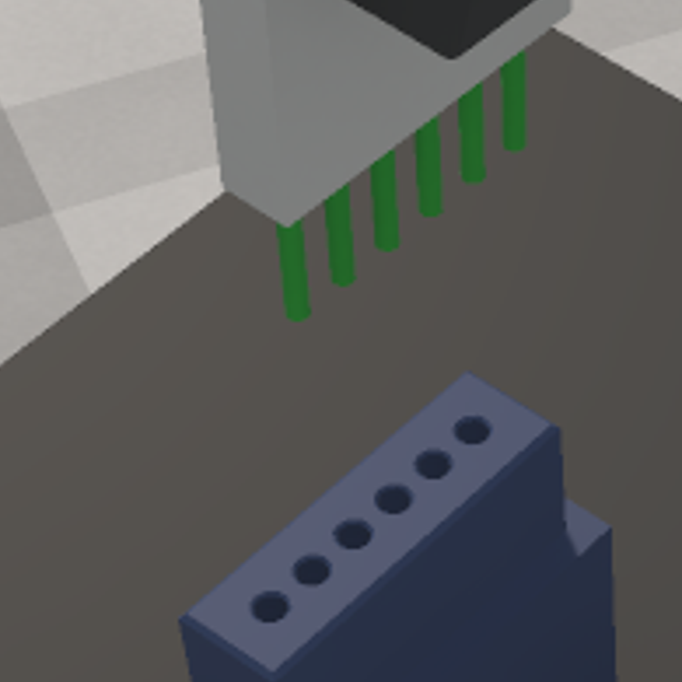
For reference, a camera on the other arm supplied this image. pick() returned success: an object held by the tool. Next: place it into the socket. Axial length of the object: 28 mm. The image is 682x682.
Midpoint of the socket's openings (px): (373, 516)
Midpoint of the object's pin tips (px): (409, 225)
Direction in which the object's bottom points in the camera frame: [-0.07, 0.60, 0.79]
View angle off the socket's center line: 40°
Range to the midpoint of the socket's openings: 19.3 cm
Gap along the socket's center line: 20.0 mm
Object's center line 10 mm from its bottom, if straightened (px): (395, 87)
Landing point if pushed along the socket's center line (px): (433, 466)
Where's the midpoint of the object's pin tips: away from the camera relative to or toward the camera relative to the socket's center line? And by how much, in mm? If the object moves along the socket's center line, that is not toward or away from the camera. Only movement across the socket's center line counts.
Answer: 3.4 mm away
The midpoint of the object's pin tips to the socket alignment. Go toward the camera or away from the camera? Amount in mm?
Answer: 3.4 mm toward
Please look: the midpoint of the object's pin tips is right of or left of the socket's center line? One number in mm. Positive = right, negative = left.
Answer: 3.8
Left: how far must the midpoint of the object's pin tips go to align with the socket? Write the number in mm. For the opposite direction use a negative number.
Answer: 3.8
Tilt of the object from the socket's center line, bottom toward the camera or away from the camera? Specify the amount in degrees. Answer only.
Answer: 1° toward
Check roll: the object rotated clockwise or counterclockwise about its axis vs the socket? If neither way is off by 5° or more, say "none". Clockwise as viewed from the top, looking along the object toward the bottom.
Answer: none
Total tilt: 2°
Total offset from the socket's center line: 5.1 mm
